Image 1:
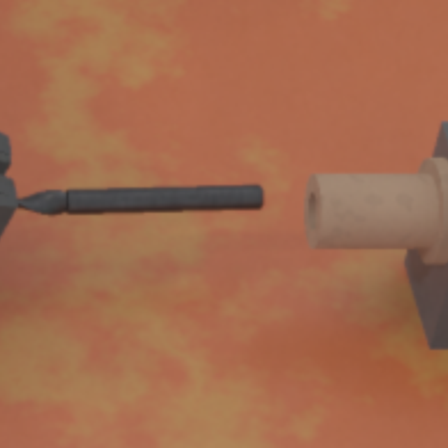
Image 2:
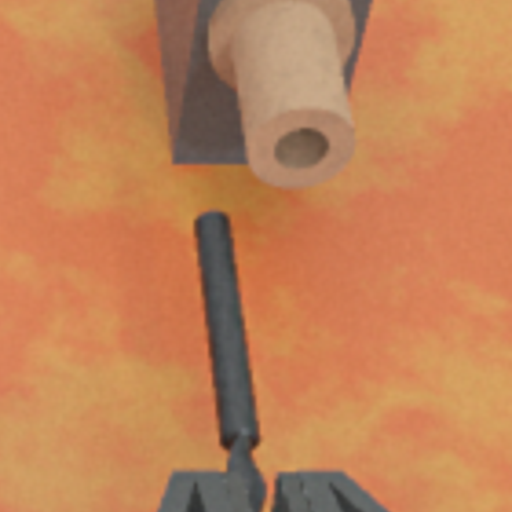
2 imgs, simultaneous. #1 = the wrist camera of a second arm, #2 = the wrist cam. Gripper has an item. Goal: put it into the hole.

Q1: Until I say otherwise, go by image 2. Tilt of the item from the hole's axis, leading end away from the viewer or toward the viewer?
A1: toward

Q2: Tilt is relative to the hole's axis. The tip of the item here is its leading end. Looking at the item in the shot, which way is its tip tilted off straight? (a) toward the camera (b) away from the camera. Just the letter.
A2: a

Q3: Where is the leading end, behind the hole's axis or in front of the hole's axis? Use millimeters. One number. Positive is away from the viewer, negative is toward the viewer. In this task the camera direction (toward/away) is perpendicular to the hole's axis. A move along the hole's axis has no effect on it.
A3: 2.3

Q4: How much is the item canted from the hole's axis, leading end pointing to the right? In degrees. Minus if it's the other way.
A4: 0
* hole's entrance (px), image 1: (312, 211)
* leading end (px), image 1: (262, 196)
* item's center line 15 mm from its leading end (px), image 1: (144, 200)
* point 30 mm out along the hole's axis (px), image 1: (67, 212)
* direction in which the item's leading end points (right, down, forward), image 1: [0.97, -0.03, 0.23]
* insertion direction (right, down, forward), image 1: [0.97, 0.00, 0.24]
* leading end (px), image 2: (211, 220)
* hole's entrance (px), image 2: (301, 149)
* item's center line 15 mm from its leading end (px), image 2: (228, 350)
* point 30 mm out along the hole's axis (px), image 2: (348, 411)
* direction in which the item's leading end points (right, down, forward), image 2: [0.02, -0.79, 0.61]
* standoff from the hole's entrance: 4.5 mm
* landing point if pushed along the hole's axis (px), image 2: (207, 185)
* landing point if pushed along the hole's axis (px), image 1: (296, 196)

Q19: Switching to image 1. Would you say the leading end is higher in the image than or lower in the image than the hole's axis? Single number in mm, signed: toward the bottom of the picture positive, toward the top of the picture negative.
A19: -1.8

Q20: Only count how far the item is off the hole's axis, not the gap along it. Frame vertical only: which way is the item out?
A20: Toward the top
